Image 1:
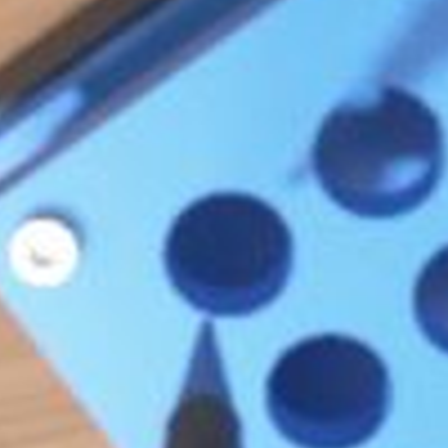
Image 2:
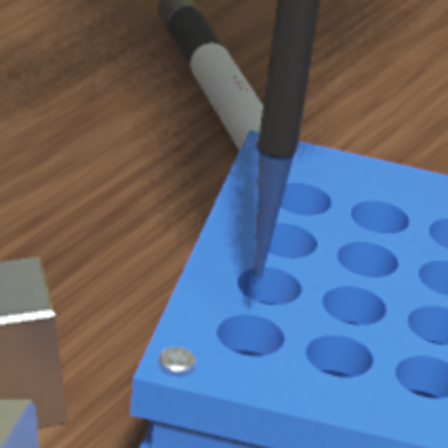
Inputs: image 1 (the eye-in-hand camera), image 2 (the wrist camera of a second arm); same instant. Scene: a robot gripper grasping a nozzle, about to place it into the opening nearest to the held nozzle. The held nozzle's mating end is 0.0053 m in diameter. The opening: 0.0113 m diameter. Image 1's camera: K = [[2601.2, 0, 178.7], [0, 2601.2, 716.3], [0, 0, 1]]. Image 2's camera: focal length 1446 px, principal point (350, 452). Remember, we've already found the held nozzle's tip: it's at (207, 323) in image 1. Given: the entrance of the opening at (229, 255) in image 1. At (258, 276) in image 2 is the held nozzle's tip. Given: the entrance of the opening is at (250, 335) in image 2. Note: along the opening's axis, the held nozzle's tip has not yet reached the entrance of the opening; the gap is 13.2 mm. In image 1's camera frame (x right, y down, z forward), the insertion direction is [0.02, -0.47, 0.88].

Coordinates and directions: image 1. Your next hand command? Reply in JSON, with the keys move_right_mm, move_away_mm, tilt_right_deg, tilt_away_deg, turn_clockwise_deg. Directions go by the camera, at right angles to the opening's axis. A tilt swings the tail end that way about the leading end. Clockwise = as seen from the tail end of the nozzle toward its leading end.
{"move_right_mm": 1.7, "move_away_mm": -1.4, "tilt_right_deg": 0, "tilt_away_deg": 0, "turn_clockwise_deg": 0}
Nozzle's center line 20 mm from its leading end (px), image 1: (204, 416)
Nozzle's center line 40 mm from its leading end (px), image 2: (292, 41)
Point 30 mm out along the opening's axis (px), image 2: (274, 177)
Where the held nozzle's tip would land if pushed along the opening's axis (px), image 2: (248, 342)
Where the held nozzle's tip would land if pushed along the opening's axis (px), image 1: (208, 270)
